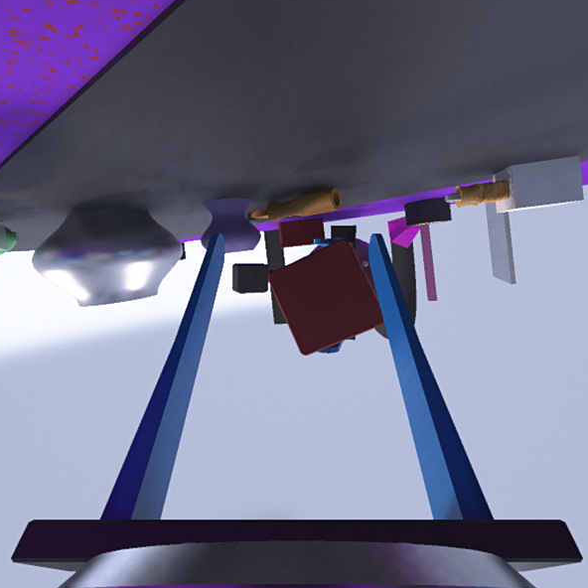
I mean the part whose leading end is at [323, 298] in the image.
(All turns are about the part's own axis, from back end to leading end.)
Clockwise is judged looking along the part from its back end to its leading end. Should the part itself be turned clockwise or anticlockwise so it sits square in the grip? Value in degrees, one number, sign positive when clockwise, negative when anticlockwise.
-26
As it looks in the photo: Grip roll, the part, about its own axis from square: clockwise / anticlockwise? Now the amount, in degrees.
Anticlockwise, 26°
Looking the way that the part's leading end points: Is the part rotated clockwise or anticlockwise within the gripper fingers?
Clockwise
